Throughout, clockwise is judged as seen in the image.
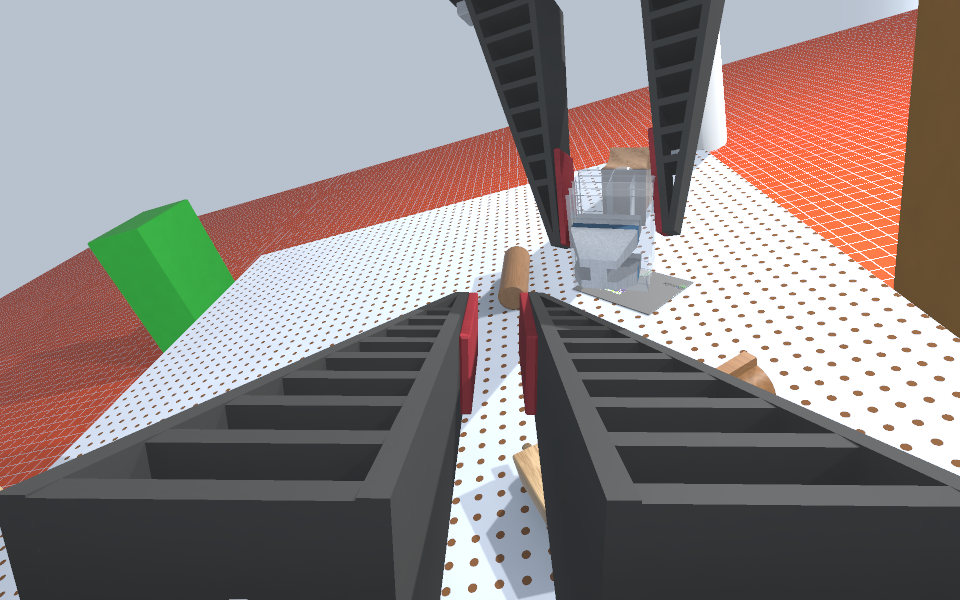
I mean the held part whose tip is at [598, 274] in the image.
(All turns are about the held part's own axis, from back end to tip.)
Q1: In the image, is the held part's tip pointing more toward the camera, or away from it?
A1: Toward

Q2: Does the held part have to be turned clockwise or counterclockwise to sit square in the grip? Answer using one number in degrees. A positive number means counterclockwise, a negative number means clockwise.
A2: 10.6

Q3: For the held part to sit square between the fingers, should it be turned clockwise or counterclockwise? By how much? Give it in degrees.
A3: 10.6° counterclockwise
